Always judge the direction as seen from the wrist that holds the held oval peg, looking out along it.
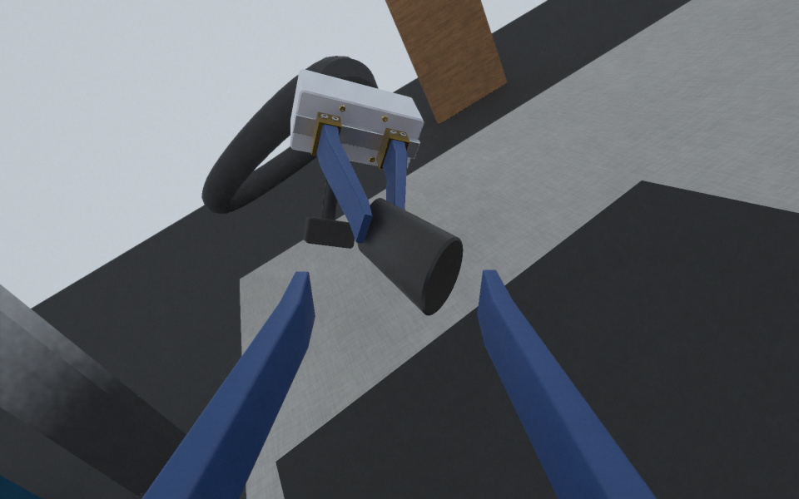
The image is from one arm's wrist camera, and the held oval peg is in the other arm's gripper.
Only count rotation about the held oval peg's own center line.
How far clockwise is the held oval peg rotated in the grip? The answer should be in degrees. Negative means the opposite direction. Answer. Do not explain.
-9
